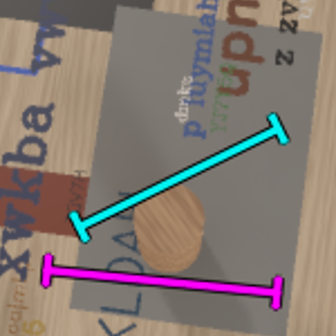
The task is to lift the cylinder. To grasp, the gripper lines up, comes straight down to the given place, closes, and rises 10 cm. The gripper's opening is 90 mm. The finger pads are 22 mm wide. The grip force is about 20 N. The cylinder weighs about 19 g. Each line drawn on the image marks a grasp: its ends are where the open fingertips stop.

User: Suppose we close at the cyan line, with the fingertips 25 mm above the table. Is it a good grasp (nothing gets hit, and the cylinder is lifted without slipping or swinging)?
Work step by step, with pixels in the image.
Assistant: Open fingertips: [79, 226] and [278, 128]
Way in: clear.
The fingers overlap it by 31 mm from their tips.
They only catch its edge, so the first finger pushes it aside.
Answer: No
